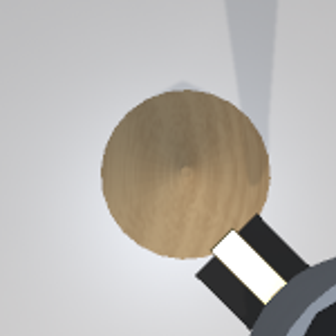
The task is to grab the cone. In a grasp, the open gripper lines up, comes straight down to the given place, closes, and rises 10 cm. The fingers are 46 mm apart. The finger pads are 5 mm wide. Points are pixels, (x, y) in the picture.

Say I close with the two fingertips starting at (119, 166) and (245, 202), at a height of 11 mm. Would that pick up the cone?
No.
